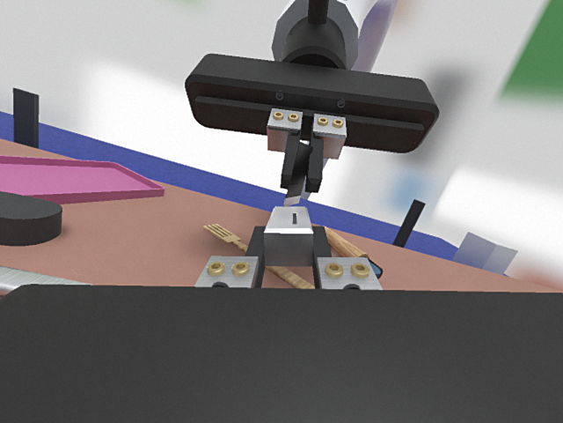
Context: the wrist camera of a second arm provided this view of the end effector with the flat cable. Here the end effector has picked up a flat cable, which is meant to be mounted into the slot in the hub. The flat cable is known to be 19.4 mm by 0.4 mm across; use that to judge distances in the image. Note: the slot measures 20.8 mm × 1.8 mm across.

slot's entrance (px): [294, 217]
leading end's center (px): [291, 204]
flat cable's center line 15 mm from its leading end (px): [299, 174]
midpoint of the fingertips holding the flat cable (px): [300, 186]
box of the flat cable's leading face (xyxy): [283, 202, 298, 206]
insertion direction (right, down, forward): [0.01, 0.97, 0.23]
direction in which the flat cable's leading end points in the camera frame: [-0.24, 0.94, 0.24]
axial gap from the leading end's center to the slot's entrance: 6.0 mm
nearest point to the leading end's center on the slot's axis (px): [294, 205]
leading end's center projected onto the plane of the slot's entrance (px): [291, 216]
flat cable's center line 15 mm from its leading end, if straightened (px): [291, 173]
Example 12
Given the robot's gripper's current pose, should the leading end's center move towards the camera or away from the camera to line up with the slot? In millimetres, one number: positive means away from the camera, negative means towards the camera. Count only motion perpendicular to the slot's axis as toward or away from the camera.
-1.8
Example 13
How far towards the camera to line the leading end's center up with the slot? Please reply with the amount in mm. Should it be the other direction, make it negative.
1.8
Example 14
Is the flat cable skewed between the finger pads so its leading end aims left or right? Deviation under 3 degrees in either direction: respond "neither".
left
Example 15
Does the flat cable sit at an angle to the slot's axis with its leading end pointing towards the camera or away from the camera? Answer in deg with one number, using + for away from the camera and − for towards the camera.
0
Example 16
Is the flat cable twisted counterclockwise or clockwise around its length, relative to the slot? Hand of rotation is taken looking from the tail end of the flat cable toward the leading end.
clockwise
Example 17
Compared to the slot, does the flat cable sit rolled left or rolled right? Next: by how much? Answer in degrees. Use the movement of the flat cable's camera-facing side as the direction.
21 degrees left
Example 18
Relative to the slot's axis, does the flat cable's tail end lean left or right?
right
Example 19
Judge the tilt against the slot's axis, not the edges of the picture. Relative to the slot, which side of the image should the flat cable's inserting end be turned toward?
Right
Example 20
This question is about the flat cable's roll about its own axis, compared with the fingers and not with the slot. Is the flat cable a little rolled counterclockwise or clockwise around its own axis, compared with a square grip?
clockwise
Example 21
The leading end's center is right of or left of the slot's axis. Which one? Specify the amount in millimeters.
1.6 mm left
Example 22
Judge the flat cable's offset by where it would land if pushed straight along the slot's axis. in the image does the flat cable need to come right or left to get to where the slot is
right
